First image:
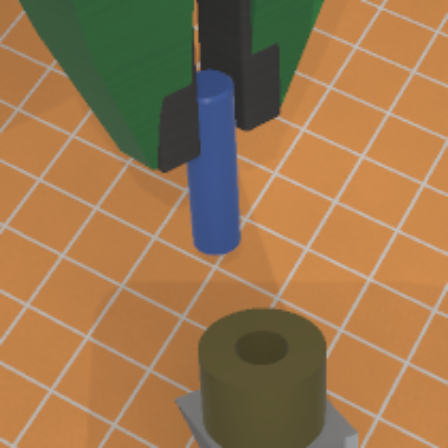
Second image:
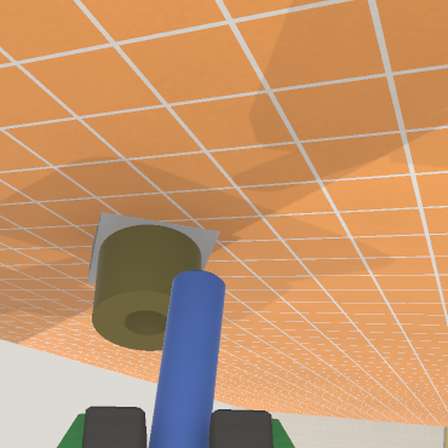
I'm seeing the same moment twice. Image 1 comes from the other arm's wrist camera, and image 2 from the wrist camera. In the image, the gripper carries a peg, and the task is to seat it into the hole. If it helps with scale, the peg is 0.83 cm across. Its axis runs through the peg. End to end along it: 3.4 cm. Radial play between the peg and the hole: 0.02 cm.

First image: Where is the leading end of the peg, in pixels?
(216, 241)
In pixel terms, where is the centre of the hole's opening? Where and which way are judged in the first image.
(261, 347)
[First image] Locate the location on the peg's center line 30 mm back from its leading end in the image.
(207, 104)
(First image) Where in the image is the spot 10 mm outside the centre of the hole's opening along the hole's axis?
(260, 299)
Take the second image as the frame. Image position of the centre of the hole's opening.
(146, 323)
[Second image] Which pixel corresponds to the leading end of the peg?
(199, 282)
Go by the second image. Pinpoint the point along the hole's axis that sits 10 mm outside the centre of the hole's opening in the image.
(144, 369)
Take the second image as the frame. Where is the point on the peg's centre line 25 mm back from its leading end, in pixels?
(180, 436)
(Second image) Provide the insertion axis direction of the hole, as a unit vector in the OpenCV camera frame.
[0.04, -0.85, 0.52]
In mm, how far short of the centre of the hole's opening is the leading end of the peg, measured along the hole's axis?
5.9 mm
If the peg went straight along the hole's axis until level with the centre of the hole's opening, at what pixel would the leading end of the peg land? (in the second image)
(199, 252)
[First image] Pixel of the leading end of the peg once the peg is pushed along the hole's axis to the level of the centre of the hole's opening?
(218, 268)
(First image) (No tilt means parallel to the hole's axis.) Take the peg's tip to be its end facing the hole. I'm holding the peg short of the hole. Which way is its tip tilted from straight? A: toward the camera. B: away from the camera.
B
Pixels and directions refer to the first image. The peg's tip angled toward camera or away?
away
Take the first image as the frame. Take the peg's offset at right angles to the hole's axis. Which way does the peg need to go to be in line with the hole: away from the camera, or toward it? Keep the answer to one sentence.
It needs to go toward the camera.
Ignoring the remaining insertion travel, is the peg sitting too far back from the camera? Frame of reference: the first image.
Yes.
